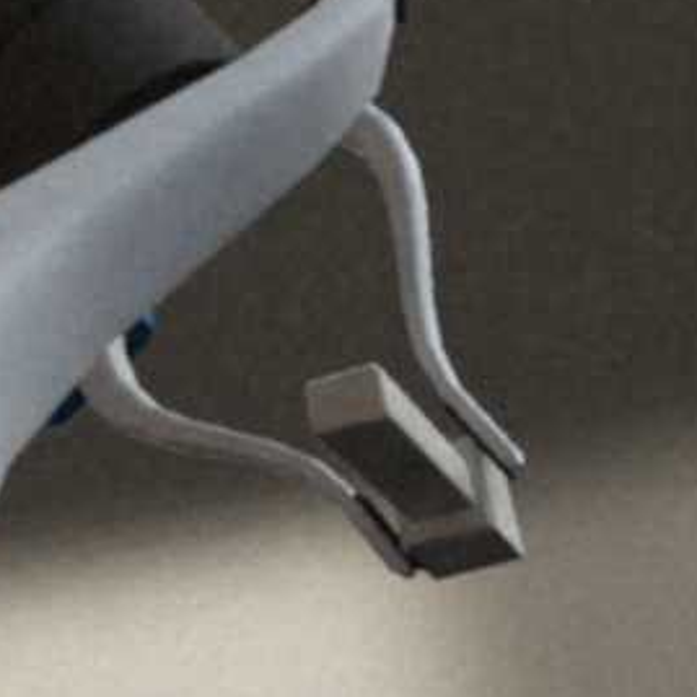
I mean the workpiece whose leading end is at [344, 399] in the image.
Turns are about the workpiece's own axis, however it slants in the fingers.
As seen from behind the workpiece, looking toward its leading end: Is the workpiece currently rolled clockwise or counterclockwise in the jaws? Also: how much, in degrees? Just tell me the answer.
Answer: 28 degrees counterclockwise
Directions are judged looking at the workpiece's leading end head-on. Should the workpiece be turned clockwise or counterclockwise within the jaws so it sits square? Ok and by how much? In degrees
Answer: 28 degrees counterclockwise
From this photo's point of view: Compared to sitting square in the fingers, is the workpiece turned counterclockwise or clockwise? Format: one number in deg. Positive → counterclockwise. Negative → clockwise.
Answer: -28
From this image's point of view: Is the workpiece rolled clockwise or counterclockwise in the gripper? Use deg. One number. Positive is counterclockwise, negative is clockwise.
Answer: -28
